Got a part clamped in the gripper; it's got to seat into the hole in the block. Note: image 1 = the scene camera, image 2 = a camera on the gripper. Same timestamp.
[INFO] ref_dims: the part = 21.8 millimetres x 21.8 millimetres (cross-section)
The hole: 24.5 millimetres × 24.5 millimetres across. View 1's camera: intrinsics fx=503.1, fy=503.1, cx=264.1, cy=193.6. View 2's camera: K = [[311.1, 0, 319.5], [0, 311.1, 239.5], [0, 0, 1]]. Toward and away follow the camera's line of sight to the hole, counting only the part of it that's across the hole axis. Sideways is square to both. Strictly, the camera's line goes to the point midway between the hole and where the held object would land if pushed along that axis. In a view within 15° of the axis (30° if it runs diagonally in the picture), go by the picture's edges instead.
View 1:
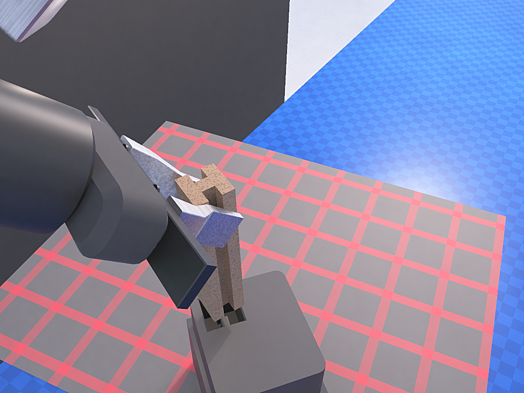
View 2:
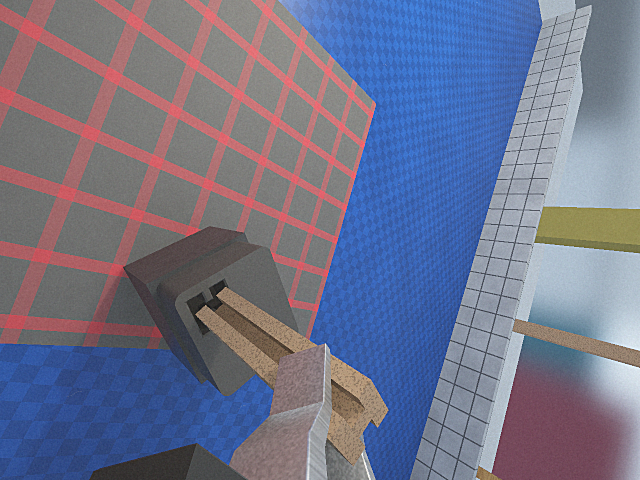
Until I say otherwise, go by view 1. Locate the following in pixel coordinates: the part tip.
(220, 300)
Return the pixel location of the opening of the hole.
(221, 309)
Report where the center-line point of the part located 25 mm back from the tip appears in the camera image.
(217, 279)
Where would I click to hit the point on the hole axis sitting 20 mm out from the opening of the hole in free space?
(220, 291)
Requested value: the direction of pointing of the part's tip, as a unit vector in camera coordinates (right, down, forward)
[0.01, 0.68, 0.73]
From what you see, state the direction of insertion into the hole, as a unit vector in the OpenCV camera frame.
[-0.02, 0.73, 0.69]
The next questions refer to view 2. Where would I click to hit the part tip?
(221, 312)
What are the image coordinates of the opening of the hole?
(213, 307)
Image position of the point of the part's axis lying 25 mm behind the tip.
(242, 328)
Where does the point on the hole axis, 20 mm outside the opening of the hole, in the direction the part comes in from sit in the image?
(229, 317)
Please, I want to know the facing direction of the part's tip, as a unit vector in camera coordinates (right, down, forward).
[-0.67, -0.18, 0.73]
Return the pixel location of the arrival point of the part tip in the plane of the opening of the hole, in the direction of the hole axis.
(214, 307)
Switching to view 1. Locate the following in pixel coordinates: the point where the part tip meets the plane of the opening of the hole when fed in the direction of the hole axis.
(221, 309)
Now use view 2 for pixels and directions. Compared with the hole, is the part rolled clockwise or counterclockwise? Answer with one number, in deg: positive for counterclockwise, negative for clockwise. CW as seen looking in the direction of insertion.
13.8
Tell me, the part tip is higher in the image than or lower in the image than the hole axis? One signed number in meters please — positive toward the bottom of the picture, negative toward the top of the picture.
0.000
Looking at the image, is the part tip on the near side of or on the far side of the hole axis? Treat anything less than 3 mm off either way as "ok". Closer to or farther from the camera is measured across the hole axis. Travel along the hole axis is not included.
ok
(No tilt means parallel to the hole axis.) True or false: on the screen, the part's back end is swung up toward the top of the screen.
False
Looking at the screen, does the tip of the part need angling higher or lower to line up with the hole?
Lower
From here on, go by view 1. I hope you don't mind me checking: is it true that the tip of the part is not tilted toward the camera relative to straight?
Yes
